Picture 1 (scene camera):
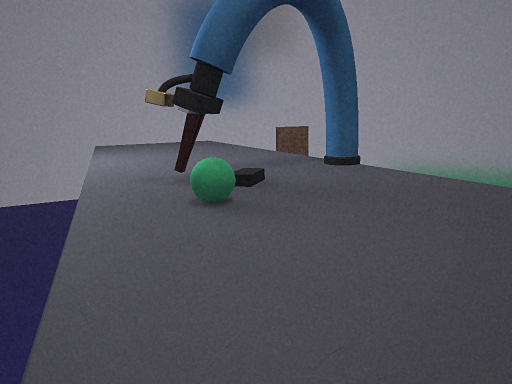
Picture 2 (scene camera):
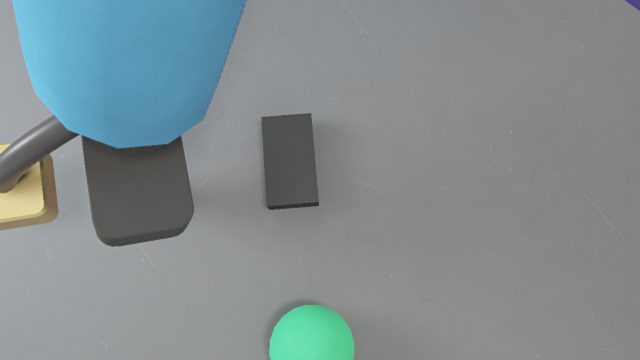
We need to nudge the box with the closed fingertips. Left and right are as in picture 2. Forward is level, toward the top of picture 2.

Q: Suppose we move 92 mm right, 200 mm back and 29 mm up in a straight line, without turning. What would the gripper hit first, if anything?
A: Nothing
